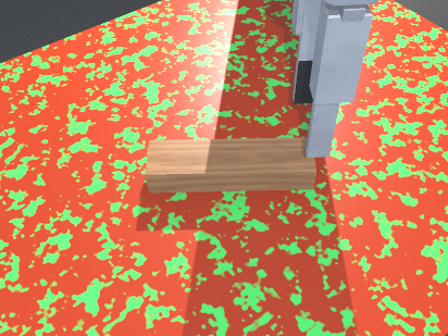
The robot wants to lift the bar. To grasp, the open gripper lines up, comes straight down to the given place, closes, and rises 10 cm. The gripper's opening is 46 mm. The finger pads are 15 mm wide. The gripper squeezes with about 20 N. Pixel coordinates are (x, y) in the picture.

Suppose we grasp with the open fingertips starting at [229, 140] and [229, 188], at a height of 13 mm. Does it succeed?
Yes.
